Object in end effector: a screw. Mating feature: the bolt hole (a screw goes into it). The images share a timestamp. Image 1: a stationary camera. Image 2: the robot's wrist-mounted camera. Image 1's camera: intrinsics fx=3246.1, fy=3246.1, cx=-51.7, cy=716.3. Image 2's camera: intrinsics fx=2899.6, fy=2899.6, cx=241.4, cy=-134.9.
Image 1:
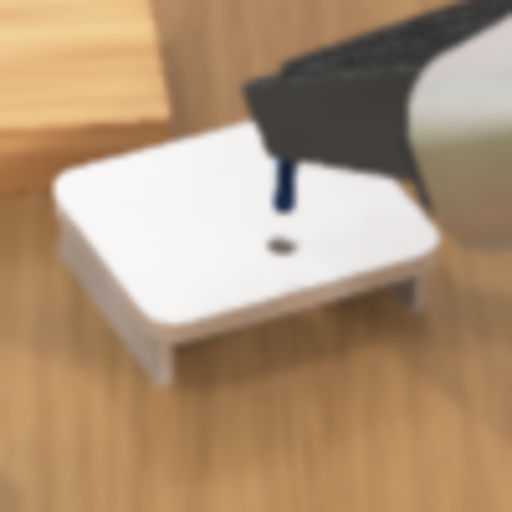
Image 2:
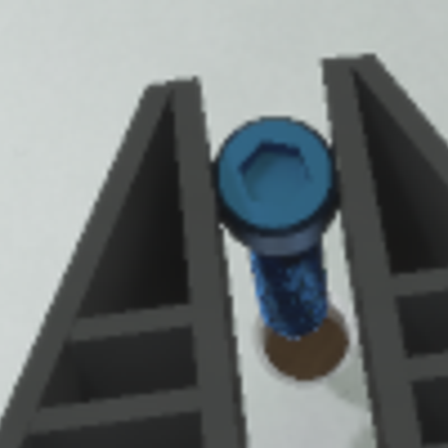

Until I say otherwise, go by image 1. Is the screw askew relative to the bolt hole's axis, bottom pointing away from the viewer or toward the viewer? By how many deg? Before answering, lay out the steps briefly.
If it were straight, the screw would be seen about 54° from end-on
It's seen about 54° from end-on
Its upper end leans 54 - 54 = 0°
Final answer: 0°
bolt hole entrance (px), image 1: (282, 244)
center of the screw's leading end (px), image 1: (283, 208)
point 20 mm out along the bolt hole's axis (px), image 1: (287, 162)
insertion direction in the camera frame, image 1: [0.02, 0.71, 0.71]
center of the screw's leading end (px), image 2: (294, 304)
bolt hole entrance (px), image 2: (305, 335)
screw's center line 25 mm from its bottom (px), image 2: (277, 196)
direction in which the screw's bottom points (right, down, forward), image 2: [0.06, 0.40, 0.91]
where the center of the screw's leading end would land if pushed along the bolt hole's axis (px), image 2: (299, 339)
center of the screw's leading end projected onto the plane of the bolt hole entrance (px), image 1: (281, 246)
